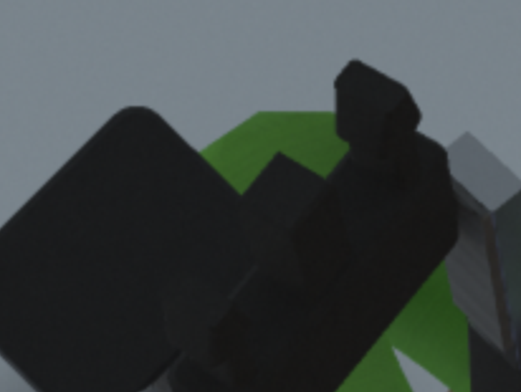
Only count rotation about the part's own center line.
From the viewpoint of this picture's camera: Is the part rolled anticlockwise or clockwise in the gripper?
anticlockwise

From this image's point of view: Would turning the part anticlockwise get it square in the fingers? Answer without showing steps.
no

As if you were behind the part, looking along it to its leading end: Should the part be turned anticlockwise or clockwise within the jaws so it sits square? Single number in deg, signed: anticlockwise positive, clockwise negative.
13

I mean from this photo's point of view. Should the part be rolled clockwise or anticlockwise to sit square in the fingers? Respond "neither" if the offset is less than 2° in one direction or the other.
clockwise
